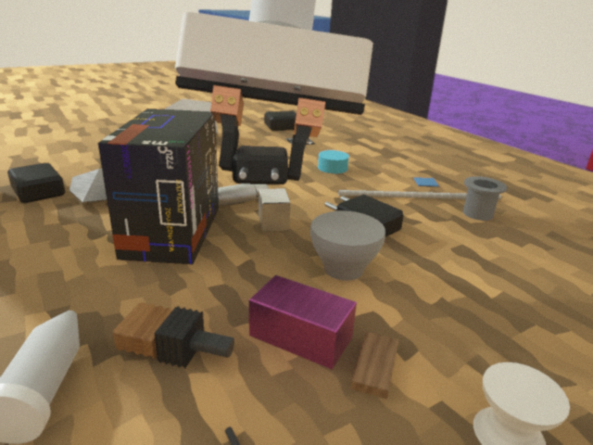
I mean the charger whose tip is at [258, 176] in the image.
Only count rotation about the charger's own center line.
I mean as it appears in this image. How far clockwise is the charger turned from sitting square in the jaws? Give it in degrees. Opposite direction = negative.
-6

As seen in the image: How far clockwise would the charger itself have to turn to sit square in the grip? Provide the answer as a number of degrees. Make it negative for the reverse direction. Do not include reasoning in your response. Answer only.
6
